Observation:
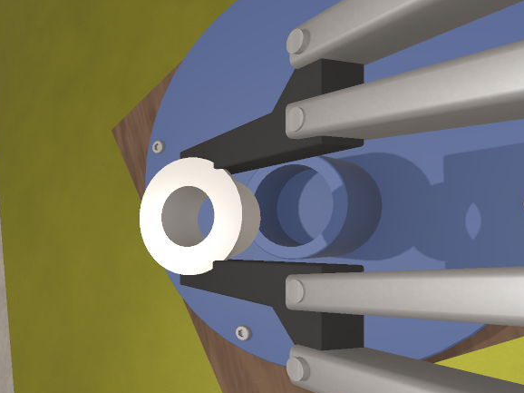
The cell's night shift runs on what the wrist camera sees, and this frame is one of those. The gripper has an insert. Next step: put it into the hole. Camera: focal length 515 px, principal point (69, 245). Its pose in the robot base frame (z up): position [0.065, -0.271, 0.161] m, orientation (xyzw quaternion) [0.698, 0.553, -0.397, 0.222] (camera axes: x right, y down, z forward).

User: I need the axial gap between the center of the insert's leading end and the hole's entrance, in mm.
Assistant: 41
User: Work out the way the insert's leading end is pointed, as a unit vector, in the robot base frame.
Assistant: [-0.17, -0.11, -0.98]
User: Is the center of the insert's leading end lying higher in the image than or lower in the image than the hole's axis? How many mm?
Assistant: 5 mm lower
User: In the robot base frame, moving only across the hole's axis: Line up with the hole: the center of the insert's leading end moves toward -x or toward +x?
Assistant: -x
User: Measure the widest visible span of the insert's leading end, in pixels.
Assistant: 79
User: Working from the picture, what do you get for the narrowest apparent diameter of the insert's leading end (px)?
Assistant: 72
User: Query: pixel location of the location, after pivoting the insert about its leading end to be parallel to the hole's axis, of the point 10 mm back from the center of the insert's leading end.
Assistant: (201, 218)
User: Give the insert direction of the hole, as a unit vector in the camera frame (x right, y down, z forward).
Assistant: [0.76, -0.02, 0.65]
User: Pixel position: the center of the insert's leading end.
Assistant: (222, 218)
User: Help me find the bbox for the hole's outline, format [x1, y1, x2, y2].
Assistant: [252, 164, 332, 246]
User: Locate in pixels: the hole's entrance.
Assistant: (290, 205)
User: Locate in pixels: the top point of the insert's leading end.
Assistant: (225, 178)
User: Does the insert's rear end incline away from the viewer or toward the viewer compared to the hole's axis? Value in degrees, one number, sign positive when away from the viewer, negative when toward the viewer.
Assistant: -5
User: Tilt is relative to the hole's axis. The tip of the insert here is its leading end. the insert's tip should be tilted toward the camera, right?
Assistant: yes
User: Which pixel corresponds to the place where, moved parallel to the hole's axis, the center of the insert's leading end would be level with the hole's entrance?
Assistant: (289, 220)
